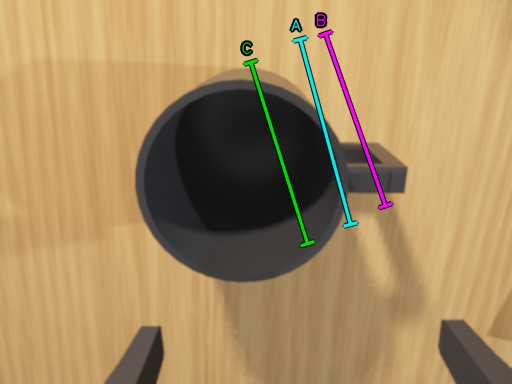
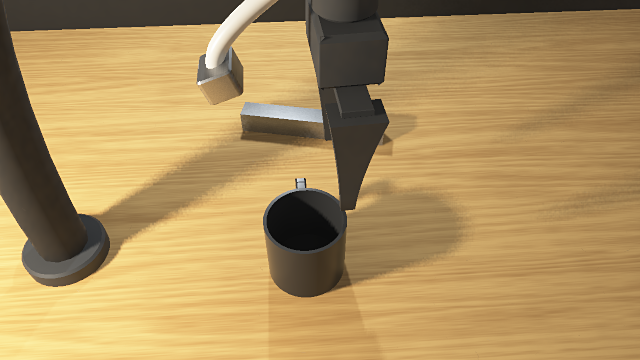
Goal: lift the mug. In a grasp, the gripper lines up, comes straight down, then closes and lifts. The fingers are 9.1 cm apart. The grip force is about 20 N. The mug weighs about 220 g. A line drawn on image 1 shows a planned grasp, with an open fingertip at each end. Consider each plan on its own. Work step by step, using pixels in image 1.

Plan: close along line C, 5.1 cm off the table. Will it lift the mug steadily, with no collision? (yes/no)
Open fingertips: (250, 62) and (307, 243)
Way in: clear.
The fingers overlap it by 3.1 cm from their tips.
Width at the pads: 8.2 cm
Once gripped, the pads press on it about 20° from head-on.
Weight: about 220 g
Center of mass: (257, 158), 1.3 cm horizontally from the middle of where it's gripped
The pads can hold that.
Answer: yes

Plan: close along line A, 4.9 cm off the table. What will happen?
Open fingertips: (300, 39) and (350, 224)
Way in: clear.
The fingers overlap it by 3.3 cm from their tips.
Width at the pads: 5.1 cm
Once gripped, the pads press on it head-on.
Weight: about 220 g
Center of mass: (257, 158), 3.4 cm horizontally from the middle of where it's gripped
The pads can hold that.
Answer: It's held firmly, and lifts cleanly.
